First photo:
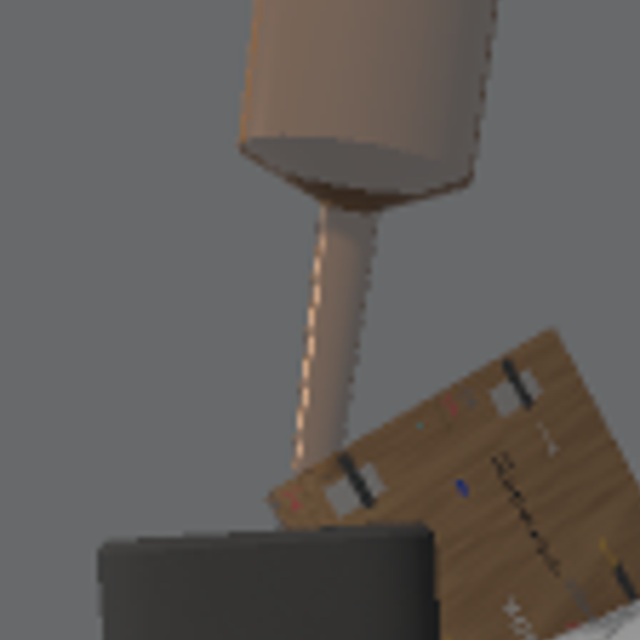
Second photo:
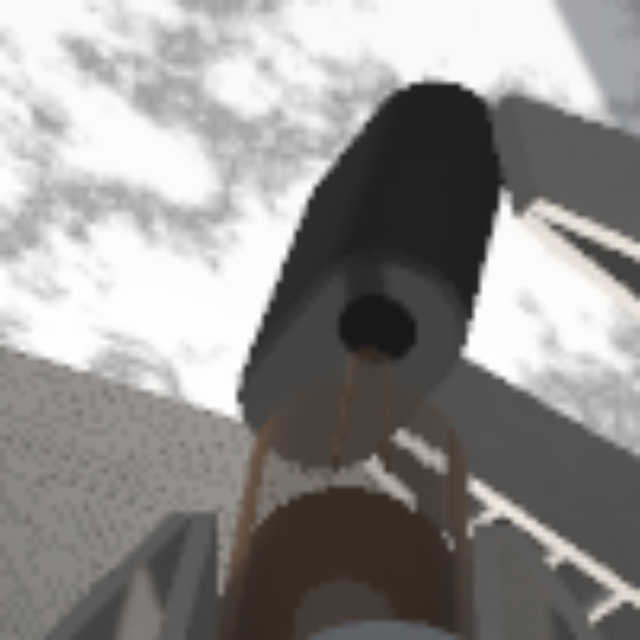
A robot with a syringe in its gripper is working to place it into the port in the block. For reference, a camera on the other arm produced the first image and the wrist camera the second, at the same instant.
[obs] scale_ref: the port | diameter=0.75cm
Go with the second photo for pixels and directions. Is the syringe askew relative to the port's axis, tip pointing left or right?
Left

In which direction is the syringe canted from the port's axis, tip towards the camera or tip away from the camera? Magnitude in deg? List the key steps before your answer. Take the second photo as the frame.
Tip at [369, 367]
30 mm back along its center line: [354, 518]
If it were straight, that would be at [310, 564]
The difference has a component of 52.7 px towards the camera
At about 9.67 px/mm, that's 52.7 / 9.67 = 5.4 mm
Its tail end leans asin(5.4 / 30) = 10° that way, so its tip points away from the camera
Answer: Away, 10 deg

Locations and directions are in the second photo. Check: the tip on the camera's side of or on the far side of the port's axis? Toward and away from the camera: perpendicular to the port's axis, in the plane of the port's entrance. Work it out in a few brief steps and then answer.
The second photo: tip at [369, 367], port at [377, 329]
The first photo: tip at [315, 473], port at [332, 526]
Let g be the gap along the axis, d the offset away from the second photo's camera, and s the offset to the right in the second photo
s ≈ 0.3 mm
In the second photo it looks 3.5 mm out along the axis: 0.54 g + 0.84 d = 3.5
In the first photo it looks 4.2 mm out along the axis: 1.0 g - 0.01 s = 4.2
Solving: g = 4.2 mm, d = 1.5 mm
Answer: Far side
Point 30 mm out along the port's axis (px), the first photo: [307, 132]
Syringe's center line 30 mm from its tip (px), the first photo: [367, 77]
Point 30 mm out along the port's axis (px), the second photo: [319, 519]
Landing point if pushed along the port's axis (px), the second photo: [376, 343]
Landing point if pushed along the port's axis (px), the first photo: [318, 527]

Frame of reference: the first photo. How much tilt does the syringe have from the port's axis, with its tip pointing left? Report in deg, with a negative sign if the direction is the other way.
11
